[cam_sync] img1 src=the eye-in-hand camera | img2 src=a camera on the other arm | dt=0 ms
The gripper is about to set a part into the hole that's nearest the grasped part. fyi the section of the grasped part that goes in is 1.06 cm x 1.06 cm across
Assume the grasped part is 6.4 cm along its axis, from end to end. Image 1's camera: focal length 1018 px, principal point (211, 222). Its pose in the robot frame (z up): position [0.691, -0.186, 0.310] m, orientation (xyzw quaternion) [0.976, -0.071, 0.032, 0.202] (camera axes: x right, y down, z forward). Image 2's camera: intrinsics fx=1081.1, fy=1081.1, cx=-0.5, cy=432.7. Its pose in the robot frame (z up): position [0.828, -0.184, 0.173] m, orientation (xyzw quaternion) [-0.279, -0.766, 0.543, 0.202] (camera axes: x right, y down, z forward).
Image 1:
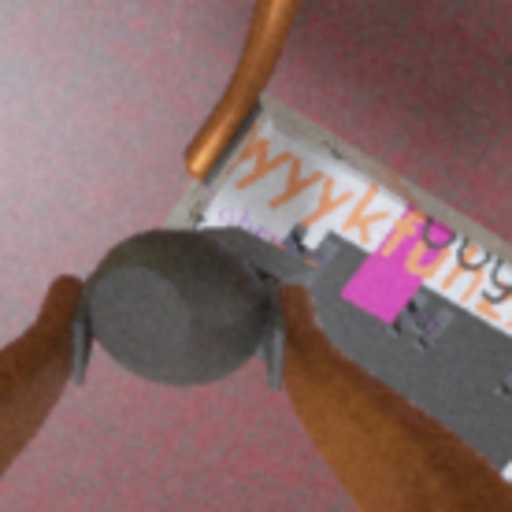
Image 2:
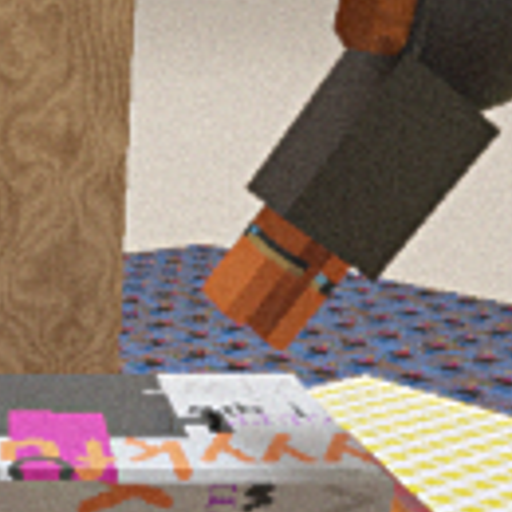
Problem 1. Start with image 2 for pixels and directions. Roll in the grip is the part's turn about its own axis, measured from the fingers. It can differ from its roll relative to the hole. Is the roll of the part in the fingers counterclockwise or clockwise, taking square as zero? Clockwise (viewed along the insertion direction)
Clockwise

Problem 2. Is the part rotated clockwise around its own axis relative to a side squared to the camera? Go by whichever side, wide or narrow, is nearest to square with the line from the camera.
No

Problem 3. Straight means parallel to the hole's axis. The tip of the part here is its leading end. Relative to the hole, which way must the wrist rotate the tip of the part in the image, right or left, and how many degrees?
Right, 33 degrees

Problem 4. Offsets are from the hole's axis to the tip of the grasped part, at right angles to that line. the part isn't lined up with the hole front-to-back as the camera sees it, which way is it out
back, away from the camera

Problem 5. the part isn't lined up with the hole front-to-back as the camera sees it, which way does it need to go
forward, toward the camera

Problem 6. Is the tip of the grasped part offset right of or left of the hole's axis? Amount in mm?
5.9 mm right

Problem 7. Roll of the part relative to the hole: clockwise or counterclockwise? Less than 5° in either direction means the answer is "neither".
Counterclockwise
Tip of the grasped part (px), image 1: (283, 277)
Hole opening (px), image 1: (303, 255)
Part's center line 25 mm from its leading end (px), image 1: (239, 289)
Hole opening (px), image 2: (189, 420)
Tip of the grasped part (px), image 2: (240, 320)
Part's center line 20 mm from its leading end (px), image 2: (335, 198)
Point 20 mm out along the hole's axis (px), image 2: (198, 278)
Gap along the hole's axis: 14.0 mm
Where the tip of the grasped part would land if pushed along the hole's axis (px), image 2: (232, 417)
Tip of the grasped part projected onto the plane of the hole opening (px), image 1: (273, 246)

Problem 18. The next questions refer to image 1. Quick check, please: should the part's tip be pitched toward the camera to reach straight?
Yes

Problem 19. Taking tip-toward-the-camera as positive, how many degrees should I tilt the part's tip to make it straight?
29 degrees
